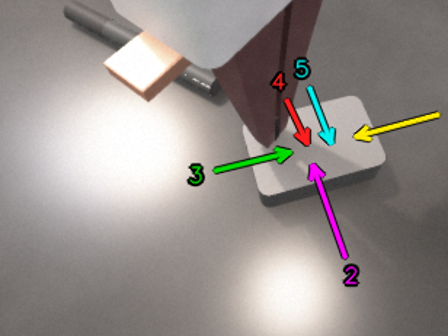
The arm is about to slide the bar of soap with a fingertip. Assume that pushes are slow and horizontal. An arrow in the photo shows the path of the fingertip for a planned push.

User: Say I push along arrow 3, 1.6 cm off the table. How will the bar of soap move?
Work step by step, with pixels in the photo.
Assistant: The push goes from (215, 170) to (289, 152).
In the photo, it goes mostly right.
The center of mass is at (311, 150).
The push's line passes through the center of mass.
Pushing right, through the center of mass, slides it with almost no turn.
Answer: It slides along with almost no turn.
